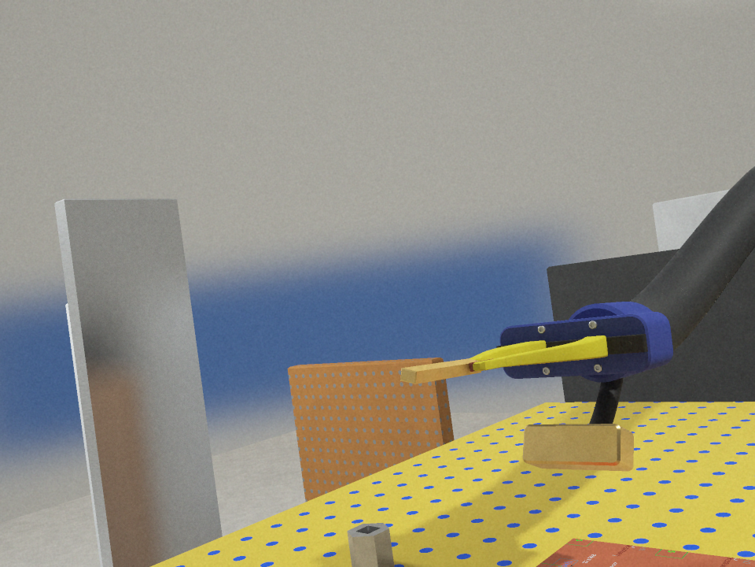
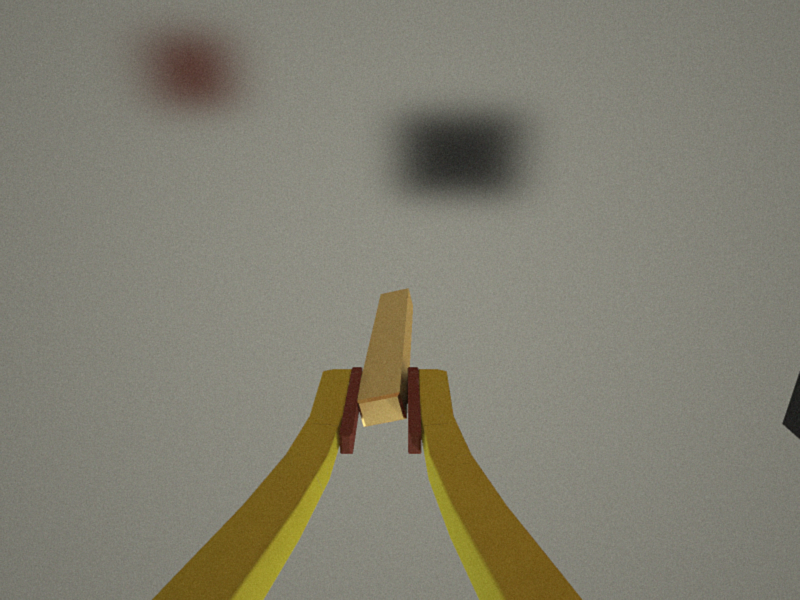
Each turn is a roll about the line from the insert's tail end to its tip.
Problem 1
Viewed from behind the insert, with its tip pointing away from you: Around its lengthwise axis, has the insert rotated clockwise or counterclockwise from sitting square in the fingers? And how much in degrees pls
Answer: 13.5° counterclockwise

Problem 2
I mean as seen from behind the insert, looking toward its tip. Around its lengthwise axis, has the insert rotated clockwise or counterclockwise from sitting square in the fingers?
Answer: counterclockwise

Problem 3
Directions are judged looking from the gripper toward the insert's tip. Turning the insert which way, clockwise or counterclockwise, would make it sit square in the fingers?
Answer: clockwise
